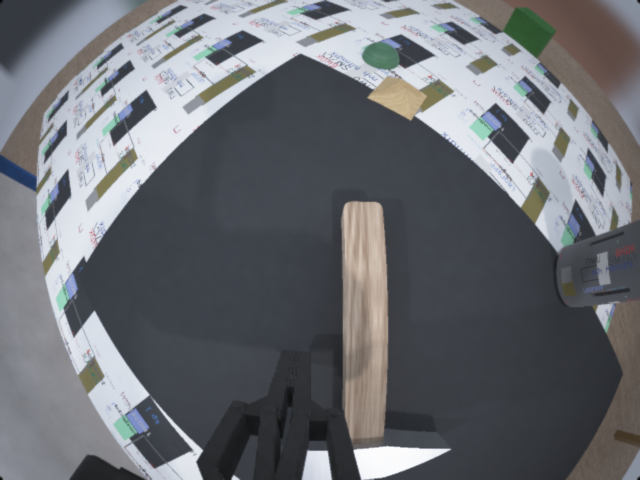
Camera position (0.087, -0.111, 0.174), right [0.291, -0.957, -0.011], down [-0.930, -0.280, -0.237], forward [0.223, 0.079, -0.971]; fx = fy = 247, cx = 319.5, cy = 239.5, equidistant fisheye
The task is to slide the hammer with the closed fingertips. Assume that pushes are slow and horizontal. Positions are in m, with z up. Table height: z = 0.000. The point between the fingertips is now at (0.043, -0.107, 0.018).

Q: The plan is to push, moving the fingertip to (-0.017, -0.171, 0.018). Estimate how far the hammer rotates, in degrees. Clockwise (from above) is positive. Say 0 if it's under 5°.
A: 0

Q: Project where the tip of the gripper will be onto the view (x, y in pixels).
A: (361, 456)

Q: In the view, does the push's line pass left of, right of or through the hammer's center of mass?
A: Through it

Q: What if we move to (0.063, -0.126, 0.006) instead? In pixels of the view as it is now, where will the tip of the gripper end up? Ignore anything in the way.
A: (334, 339)

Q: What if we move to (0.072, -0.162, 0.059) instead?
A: (415, 354)
